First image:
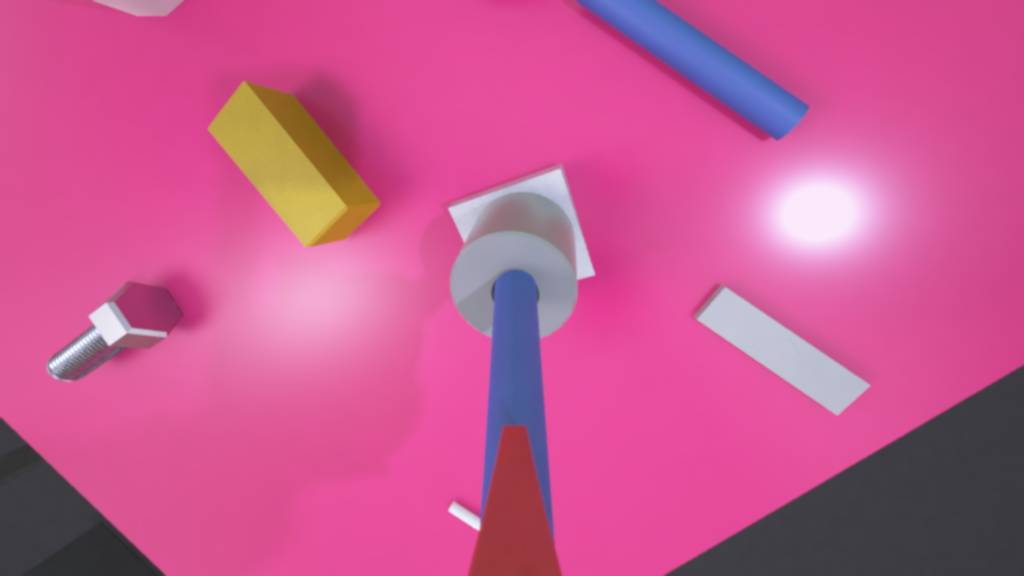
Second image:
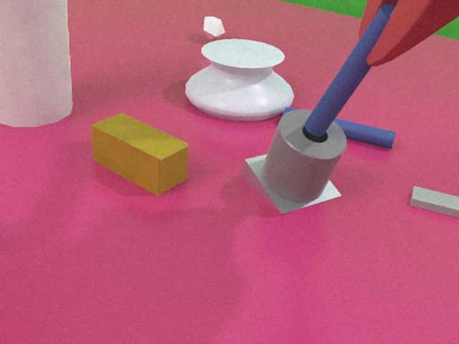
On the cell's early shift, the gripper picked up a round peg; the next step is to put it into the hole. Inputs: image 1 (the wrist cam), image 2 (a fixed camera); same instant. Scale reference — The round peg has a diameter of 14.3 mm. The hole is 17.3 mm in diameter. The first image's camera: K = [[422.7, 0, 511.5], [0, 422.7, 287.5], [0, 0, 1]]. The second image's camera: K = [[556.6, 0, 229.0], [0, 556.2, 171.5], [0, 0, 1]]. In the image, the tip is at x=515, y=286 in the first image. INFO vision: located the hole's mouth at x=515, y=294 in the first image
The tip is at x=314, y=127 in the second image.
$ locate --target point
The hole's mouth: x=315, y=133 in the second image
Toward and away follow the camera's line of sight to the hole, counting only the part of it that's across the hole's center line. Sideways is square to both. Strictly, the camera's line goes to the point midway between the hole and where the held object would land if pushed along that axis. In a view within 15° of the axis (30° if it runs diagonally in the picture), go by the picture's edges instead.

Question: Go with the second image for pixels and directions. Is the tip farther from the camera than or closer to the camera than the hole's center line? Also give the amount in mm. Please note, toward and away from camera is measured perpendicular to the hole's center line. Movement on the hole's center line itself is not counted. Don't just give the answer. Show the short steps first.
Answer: The second image: tip at x=314, y=127, hole at x=315, y=133
The first image: tip at x=515, y=286, hole at x=515, y=294
Let g be the gap along the axis, d the offset away from the second image's camera, and s the offset to the right in the second image
s ≈ -1.6 mm
In the second image it looks 3.0 mm out along the axis: 0.79 g + 0.62 d = 3.0
In the first image it looks -2.6 mm out along the axis: 0.52 g - 0.8 d + 0.29 s = -2.6
Solving: g = 1.1 mm, d = 3.4 mm
Answer: Farther, 3.4 mm
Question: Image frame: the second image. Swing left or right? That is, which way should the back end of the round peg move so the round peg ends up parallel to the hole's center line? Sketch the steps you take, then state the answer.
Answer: Tip at x=314, y=127
50 mm back along its center line: x=353, y=71
If it were straight, that would be at x=343, y=65
The difference has a component of 11.9 px right
At about 1.74 px/mm, that's 11.9 / 1.74 = 6.8 mm
Its back end leans asin(6.8 / 50) = 8° that way, so its tip points left
Answer: Left
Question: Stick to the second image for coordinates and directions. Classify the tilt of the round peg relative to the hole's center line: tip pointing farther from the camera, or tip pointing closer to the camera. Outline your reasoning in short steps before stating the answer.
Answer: Tip at x=314, y=127
50 mm back along its center line: x=353, y=71
If it were straight, that would be at x=343, y=65
The difference has a component of 1.4 px closer to the camera
At about 0.92 px/mm, that's 1.4 / 0.92 = 1.5 mm
Its back end leans asin(1.5 / 50) = 2° that way, so its tip points farther from the camera
Answer: Farther
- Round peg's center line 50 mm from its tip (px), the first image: x=516, y=402
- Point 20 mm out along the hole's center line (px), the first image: x=508, y=327
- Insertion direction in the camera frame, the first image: [0.11, -0.50, 0.86]
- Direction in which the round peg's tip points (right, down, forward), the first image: [0.00, -0.58, 0.81]
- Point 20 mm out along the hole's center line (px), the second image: x=325, y=109
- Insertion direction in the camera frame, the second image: [-0.22, 0.67, 0.71]
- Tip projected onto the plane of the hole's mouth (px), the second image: x=314, y=129
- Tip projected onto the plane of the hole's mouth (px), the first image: x=515, y=285
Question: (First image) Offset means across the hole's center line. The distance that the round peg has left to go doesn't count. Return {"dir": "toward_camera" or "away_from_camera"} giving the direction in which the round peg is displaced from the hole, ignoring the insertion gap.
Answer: {"dir": "toward_camera"}
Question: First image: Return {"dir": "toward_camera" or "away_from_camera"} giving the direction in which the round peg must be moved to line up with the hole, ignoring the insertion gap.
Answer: {"dir": "away_from_camera"}
